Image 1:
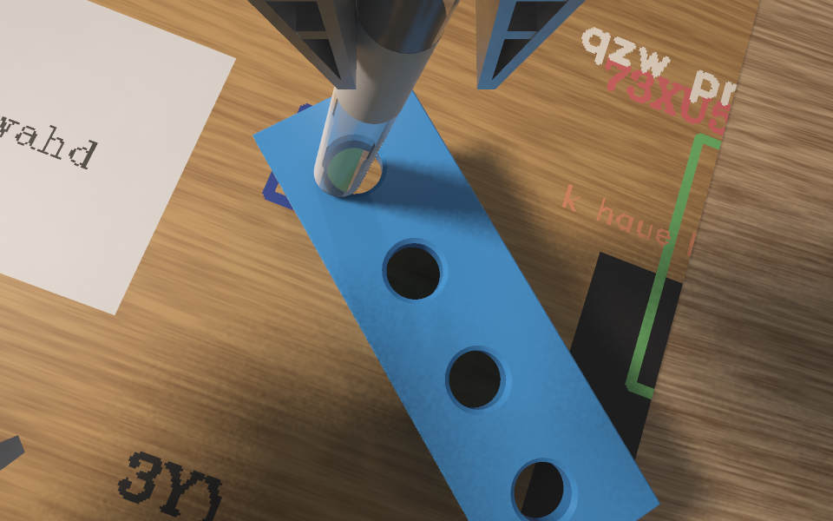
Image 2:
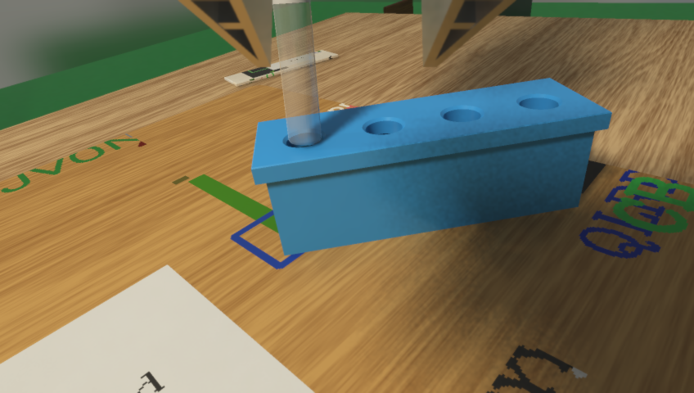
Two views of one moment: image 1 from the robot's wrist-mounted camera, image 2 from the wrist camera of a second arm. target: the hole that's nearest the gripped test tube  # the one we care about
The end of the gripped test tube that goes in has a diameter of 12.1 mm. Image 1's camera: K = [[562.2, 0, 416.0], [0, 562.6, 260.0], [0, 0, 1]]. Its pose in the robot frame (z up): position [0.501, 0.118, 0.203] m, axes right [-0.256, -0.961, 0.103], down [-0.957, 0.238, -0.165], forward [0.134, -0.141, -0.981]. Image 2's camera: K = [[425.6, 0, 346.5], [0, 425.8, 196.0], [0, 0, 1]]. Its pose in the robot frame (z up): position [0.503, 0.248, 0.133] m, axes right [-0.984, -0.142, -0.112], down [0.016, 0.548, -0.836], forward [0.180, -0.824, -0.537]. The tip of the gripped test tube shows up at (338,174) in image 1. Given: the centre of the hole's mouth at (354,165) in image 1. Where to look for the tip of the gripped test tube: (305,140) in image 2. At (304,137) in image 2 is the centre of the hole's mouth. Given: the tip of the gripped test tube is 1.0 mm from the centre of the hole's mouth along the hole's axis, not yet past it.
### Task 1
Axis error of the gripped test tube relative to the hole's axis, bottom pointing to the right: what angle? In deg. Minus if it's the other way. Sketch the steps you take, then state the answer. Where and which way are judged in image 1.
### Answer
Bottom at (338,174)
50 mm back along its center line: (376,77)
If it were straight, that would be at (327,74)
The difference has a component of 48.2 px to the right
At about 6.29 px/mm, that's 48.2 / 6.29 = 7.7 mm
Its top leans asin(7.7 / 50) = 9° that way, so its bottom points to the left
Final answer: -9

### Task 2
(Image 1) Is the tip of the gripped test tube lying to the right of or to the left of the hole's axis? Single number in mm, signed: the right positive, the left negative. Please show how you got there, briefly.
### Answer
Bottom at (338,174), hole at (354,165)
Gap along the axis ≈ 1.0 mm
Pushed straight in, it lands at (338,175)
Its miss has a component of 16.8 px to the left
Scale that way ≈ 4.06 px/mm
Offset = 16.8 / 4.06 = 4.1 mm
Final answer: -4.1

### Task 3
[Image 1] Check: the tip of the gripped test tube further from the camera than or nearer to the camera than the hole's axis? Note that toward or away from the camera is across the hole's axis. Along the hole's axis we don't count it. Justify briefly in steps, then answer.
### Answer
Image 1: bottom at (338,174), hole at (354,165)
Image 2: bottom at (305,140), hole at (304,137)
Let g be the gap along the axis, d the offset away from image 1's camera, and s the offset to the right in image 1
s ≈ -4.1 mm
In image 1 it looks -2.2 mm out along the axis: 0.33 g + 0.94 d + 0.04 s = -2.2
In image 2 it looks -1.0 mm out along the axis: 0.91 g + 0.19 d + 0.36 s = -1.0
Solving: g = 1.1 mm, d = -2.5 mm
Final answer: nearer
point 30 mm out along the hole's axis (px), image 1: (353,114)
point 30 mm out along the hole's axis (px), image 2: (289,56)
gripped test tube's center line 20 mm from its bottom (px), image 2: (299,84)
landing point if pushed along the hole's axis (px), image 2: (305,142)
